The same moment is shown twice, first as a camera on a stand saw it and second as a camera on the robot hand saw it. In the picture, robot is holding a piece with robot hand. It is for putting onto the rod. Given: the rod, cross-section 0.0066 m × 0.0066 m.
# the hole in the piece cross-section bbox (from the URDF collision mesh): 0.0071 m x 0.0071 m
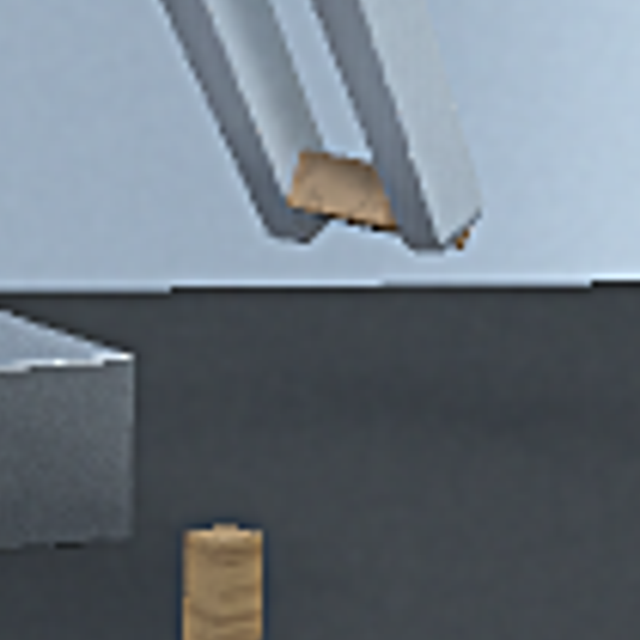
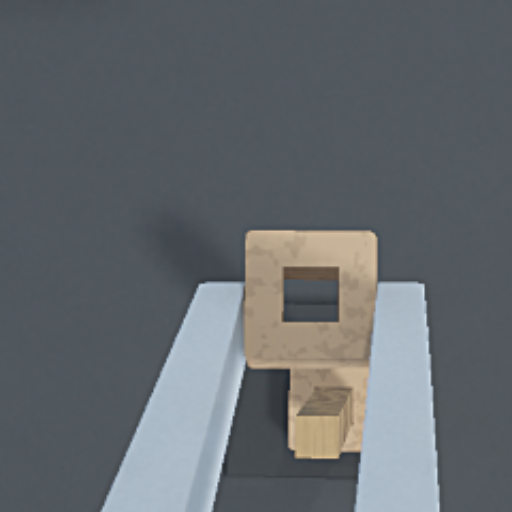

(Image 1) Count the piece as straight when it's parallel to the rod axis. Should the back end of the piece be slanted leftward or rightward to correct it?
It should be slanted leftward.

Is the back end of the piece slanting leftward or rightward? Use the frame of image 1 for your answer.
It slants rightward.

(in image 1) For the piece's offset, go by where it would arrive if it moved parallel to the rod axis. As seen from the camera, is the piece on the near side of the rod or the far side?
far

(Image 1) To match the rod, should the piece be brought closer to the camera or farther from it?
Closer

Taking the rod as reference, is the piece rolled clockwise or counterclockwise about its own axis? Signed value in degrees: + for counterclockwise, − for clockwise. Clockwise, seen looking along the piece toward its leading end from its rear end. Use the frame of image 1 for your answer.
+1

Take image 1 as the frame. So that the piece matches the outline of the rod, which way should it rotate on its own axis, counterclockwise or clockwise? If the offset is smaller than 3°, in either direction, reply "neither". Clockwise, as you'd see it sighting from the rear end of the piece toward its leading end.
neither

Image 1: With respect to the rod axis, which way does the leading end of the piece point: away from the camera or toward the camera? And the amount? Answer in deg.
toward, 8°
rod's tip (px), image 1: [224, 534]
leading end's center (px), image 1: [374, 228]
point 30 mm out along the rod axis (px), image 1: [230, 287]
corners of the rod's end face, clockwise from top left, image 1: [185, 533], [225, 526], [263, 534], [223, 542]
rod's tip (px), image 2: [317, 437]
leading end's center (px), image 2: [311, 306]
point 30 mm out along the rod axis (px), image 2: [298, 470]
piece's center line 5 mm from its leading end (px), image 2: [311, 298]
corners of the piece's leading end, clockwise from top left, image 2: [248, 245], [373, 246], [374, 368], [246, 368]
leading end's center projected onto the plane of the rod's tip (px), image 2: [330, 294]
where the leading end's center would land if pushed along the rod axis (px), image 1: [364, 511]

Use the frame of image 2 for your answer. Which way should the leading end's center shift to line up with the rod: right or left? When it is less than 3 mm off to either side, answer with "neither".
neither

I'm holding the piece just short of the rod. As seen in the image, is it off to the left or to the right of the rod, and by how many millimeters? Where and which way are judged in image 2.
To the right, 2.2 mm

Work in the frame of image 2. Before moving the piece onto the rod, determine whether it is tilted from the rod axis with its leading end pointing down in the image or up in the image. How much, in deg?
down, 15°

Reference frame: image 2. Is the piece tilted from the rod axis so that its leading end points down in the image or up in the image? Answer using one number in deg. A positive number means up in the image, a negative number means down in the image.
-15
